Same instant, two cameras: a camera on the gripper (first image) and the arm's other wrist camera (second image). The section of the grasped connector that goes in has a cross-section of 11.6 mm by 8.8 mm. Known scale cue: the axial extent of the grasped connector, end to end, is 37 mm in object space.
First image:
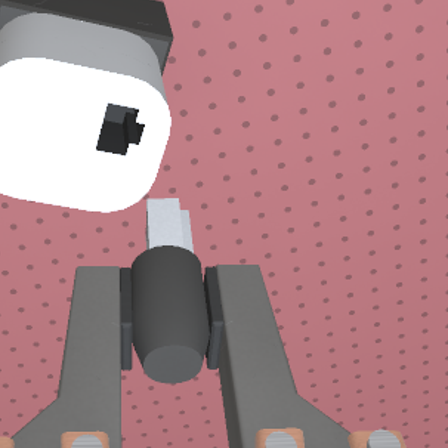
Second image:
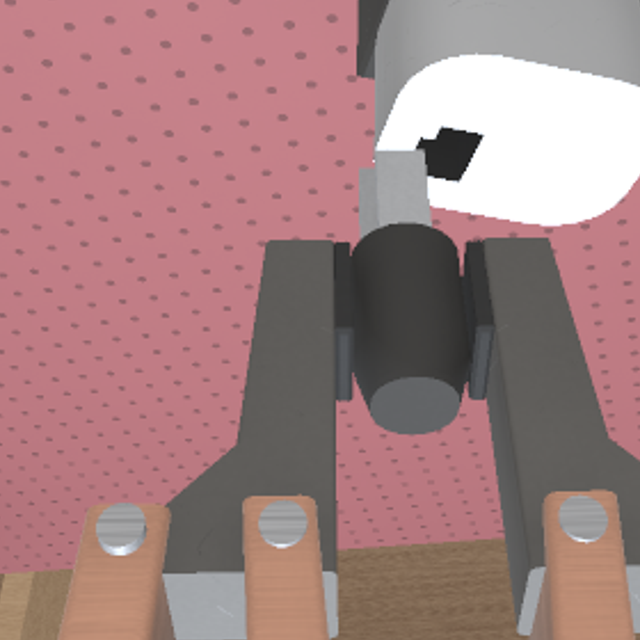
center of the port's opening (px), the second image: [450, 155]
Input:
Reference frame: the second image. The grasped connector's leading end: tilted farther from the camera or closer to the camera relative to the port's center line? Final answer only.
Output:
farther
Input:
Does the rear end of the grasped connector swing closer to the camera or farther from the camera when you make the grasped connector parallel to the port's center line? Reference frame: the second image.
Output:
farther
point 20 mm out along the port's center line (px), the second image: [455, 260]
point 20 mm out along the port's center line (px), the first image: [121, 179]
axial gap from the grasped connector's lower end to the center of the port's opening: 16 mm
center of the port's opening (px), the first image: [117, 129]
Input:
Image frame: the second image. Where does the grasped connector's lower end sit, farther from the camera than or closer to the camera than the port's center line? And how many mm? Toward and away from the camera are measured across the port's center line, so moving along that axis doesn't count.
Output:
closer, 13 mm
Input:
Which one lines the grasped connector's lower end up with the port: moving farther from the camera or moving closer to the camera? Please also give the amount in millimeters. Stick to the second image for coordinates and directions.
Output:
farther, 13 mm
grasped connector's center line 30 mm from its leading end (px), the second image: [411, 355]
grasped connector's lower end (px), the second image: [398, 179]
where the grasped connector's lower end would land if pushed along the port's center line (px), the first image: [155, 178]
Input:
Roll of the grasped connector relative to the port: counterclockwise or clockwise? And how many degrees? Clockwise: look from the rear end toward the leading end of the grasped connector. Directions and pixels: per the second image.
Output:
counterclockwise, 14 deg
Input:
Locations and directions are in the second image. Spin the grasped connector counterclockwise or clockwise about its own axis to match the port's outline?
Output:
clockwise
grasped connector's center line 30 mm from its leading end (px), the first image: [170, 331]
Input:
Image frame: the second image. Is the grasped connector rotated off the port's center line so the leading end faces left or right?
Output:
left
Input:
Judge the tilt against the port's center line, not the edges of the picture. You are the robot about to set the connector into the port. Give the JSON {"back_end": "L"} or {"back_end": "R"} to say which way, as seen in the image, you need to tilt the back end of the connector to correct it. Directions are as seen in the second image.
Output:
{"back_end": "L"}
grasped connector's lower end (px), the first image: [161, 218]
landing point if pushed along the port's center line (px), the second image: [397, 97]
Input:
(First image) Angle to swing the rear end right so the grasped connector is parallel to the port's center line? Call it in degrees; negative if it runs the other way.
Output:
3
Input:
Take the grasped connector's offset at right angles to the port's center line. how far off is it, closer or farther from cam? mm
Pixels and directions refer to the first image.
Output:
farther, 14 mm
